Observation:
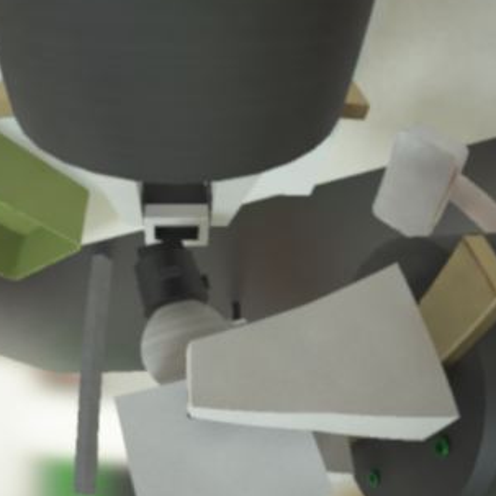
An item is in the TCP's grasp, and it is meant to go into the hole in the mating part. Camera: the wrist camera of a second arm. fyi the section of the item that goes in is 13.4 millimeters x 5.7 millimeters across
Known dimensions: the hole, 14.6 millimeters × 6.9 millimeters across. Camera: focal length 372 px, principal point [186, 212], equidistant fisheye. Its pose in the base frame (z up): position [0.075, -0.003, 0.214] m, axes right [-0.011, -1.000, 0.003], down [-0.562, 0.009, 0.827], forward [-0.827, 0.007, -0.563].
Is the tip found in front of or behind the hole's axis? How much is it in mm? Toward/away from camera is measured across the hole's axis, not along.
In front, 4 mm
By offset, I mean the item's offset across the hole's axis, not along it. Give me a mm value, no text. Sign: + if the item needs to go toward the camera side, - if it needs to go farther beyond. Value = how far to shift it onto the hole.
-4
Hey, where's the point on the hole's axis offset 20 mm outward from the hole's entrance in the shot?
[176, 282]
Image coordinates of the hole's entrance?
[176, 233]
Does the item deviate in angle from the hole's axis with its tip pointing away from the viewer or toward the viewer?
Toward
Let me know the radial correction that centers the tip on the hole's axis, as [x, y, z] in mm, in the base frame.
[-4.1, -4.8, 1.0]
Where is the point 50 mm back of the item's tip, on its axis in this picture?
[207, 414]
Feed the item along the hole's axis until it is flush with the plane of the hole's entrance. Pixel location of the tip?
[160, 223]
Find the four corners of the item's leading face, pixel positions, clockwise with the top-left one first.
[137, 247], [179, 236], [181, 246], [140, 257]
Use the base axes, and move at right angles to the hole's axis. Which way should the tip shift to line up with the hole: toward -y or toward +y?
-y
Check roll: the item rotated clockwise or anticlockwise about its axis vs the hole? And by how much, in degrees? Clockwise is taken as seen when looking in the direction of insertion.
Anticlockwise, 6°
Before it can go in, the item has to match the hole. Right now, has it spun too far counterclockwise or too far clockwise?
counterclockwise
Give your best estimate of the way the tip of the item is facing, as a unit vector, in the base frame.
[-0.09, 0.26, -0.96]
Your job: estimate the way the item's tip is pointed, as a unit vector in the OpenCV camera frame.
[-0.26, -0.74, 0.62]
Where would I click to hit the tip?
[159, 246]
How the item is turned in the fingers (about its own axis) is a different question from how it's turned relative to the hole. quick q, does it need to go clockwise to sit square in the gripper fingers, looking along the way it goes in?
yes
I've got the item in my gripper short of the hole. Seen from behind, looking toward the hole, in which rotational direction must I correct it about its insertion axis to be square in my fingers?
Clockwise
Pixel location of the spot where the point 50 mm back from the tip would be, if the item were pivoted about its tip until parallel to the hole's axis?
[153, 413]
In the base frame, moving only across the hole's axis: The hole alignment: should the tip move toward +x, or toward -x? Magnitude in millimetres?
-x, 4 mm
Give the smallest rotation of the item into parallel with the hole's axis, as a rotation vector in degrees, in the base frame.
[-13, 9, 4]
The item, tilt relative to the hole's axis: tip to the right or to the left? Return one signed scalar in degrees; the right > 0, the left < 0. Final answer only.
-14
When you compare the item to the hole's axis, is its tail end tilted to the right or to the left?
Right
